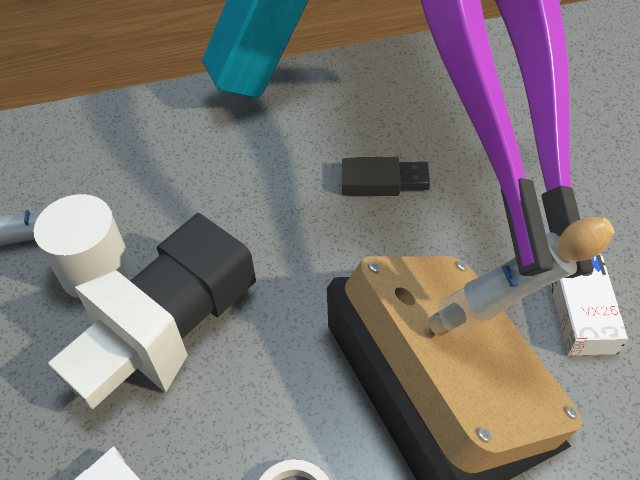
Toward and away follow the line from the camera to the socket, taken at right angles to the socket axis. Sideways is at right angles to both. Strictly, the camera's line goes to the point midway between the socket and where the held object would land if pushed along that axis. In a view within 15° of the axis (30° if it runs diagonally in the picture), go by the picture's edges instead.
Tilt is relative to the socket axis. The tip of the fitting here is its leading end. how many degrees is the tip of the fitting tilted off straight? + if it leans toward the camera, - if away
-2°
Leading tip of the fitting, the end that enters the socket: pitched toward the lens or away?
Away
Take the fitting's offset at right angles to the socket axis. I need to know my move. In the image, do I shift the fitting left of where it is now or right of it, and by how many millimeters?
Left of it, 13.0 mm
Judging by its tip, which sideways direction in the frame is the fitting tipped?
Left
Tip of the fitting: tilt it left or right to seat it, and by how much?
Right by 16°
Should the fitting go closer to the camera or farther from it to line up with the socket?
Farther
